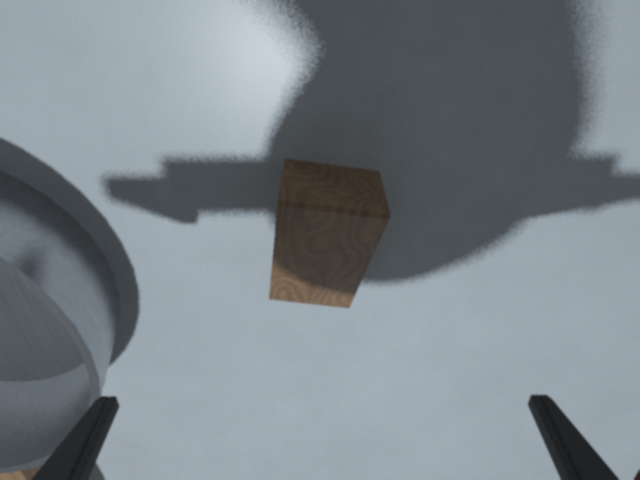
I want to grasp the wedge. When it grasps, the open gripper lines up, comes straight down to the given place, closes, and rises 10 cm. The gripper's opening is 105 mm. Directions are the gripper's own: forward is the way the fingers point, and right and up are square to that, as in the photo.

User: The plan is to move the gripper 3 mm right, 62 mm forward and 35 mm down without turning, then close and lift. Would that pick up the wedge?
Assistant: No

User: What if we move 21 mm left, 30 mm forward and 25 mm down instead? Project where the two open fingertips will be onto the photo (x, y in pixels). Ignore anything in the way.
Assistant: (106, 376) and (416, 375)

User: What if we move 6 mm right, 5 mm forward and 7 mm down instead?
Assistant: (152, 402) and (535, 401)

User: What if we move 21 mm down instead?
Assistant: (135, 449) and (510, 447)

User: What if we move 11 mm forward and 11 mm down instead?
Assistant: (141, 395) and (505, 393)

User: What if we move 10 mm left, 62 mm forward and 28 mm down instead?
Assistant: (167, 318) and (430, 317)

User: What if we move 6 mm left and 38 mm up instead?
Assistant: (48, 282) and (540, 280)

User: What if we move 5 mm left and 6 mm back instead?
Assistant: (91, 421) and (519, 419)
